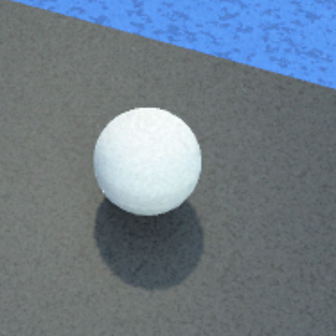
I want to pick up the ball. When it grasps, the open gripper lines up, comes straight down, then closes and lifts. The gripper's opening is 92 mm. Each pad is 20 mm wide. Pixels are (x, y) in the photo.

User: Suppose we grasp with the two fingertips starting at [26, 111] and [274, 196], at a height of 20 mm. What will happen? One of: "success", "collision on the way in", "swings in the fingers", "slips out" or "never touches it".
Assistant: success
